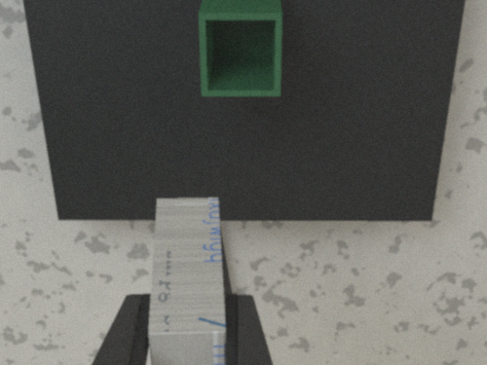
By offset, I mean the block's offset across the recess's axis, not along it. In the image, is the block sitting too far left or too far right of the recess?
Left
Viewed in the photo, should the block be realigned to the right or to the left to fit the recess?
Right
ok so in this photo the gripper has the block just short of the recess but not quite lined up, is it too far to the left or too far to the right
too far to the left
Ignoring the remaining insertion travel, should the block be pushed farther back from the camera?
No.
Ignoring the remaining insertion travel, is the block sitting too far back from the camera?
Yes.
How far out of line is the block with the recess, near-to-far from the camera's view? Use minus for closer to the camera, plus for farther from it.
+37.8 mm
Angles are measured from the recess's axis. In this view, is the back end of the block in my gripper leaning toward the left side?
No
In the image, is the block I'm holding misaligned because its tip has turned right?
No
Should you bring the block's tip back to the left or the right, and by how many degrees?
The right, 5°
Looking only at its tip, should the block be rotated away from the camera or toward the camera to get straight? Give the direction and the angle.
Away from the camera, 6°
